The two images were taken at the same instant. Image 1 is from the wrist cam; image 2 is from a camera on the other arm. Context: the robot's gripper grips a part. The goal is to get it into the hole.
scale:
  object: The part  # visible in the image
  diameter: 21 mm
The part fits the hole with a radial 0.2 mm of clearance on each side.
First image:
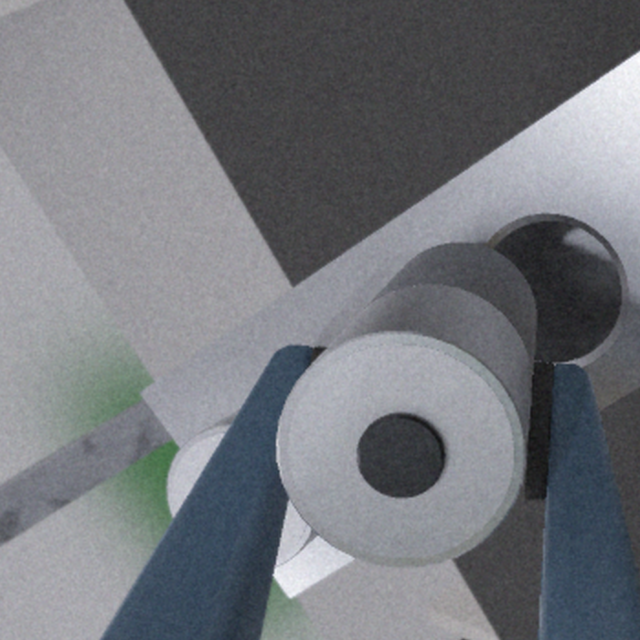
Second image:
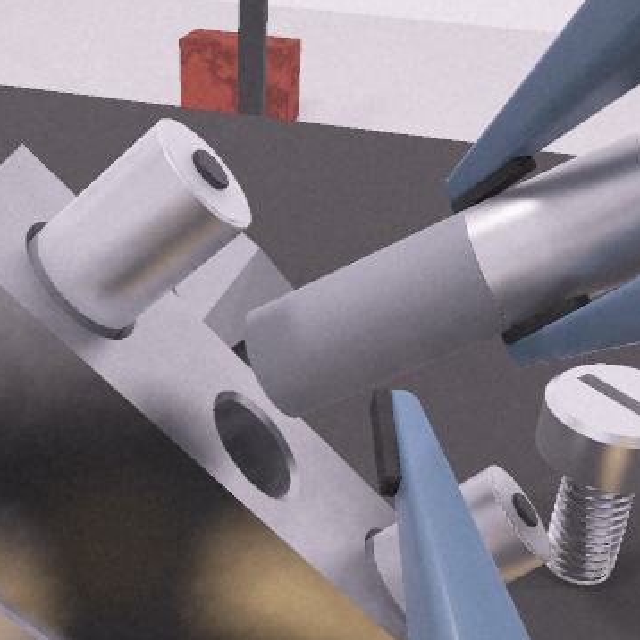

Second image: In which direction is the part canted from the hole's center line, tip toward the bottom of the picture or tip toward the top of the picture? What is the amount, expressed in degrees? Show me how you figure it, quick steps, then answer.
Tip at (274, 364)
50 mm back along its center line: (538, 247)
If it were straight, that would be at (509, 194)
The difference has a component of 60.9 px toward the bottom of the picture
At about 6.26 px/mm, that's 60.9 / 6.26 = 9.7 mm
Its back end leans asin(9.7 / 50) = 11° that way, so its tip points toward the top of the picture
So: 11° up
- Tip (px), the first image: (461, 316)
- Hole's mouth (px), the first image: (549, 294)
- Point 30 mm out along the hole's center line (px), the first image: (502, 333)
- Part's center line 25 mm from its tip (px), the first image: (446, 351)
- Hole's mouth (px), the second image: (257, 444)
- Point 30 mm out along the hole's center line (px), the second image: (386, 356)
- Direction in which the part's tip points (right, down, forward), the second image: [-0.85, 0.35, 0.40]
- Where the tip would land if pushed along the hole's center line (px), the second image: (226, 399)
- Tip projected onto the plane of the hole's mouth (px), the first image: (483, 302)

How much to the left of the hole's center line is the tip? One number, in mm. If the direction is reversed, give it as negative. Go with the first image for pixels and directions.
10.1

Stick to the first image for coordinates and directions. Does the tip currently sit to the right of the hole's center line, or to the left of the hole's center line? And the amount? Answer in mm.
10.1 mm left
